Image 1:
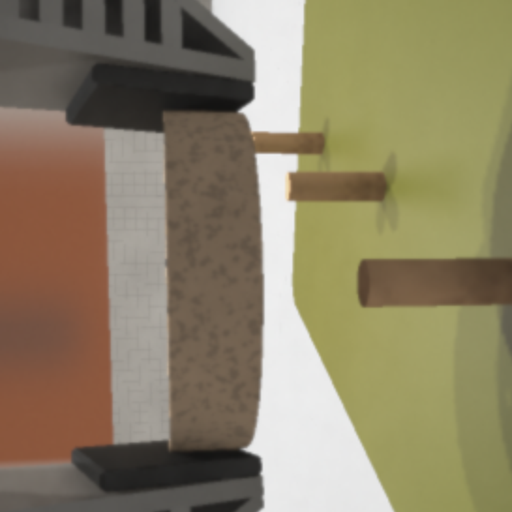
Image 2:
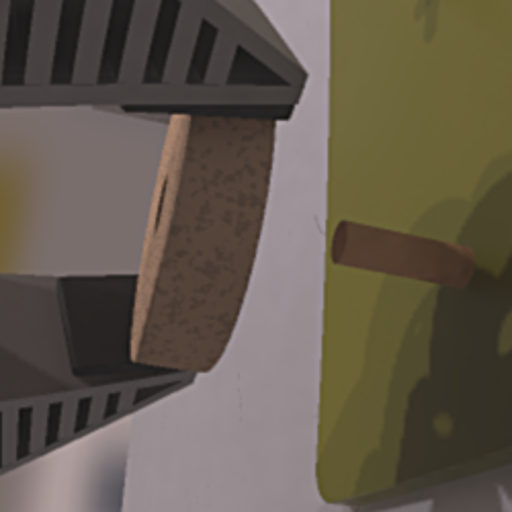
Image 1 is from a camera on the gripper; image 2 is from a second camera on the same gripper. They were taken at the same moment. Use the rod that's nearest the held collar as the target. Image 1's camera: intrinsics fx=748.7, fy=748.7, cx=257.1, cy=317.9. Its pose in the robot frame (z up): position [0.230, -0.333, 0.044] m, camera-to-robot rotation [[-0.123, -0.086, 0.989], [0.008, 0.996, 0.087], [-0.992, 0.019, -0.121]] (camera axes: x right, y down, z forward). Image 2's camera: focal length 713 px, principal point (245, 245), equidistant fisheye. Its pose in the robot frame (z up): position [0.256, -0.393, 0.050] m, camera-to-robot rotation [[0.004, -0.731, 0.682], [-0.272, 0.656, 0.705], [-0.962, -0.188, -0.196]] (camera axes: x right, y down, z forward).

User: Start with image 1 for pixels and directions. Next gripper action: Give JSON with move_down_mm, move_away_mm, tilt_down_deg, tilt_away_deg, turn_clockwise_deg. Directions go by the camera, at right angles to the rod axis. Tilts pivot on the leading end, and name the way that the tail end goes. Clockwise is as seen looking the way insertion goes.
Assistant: {"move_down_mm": 0.4, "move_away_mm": 0.2, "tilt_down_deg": 0, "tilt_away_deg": 0, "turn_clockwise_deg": 0}
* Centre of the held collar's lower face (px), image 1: (242, 282)
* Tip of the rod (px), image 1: (363, 283)
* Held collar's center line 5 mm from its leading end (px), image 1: (202, 282)
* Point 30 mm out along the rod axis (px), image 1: (121, 286)
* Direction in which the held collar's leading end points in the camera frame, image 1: [0.99, -0.02, 0.12]
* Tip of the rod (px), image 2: (338, 241)
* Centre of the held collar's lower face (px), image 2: (230, 219)
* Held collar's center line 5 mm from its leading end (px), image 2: (193, 211)
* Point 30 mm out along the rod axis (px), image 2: (119, 197)
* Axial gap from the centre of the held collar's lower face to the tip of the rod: 15.3 mm
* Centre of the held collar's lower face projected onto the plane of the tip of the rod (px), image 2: (340, 241)
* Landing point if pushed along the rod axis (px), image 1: (363, 280)
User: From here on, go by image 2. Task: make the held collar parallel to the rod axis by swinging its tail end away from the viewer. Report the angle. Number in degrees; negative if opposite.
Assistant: 0
